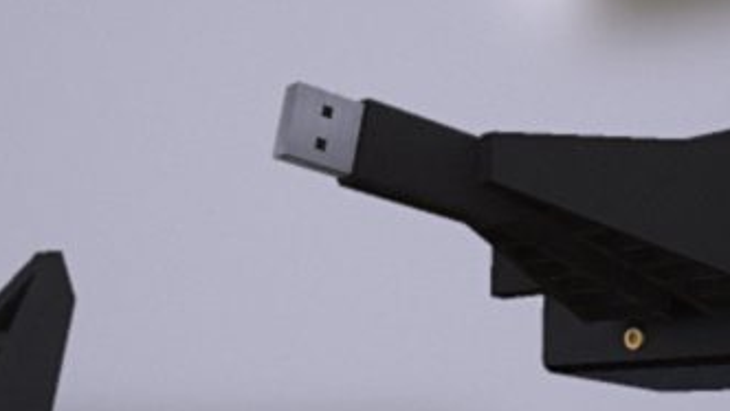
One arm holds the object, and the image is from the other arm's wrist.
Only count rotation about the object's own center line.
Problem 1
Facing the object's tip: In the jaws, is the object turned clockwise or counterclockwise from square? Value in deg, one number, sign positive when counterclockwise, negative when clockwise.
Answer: -6.7
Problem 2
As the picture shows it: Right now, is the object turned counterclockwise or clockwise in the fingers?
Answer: clockwise
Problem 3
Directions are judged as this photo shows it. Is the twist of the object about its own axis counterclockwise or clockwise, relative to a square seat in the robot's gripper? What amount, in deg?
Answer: clockwise, 6.7 degrees
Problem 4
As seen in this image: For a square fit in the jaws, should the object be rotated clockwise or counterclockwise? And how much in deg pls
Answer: counterclockwise, 6.7 degrees
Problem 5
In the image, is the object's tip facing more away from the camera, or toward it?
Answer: toward
